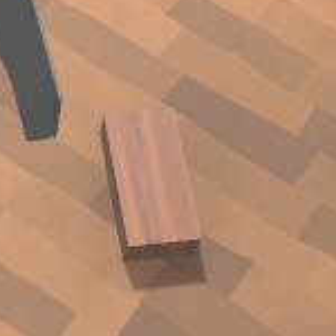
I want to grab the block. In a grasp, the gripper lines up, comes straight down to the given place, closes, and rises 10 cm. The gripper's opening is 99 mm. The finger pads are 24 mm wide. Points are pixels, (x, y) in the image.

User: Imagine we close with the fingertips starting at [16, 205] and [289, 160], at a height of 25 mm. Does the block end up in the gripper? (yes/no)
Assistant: no
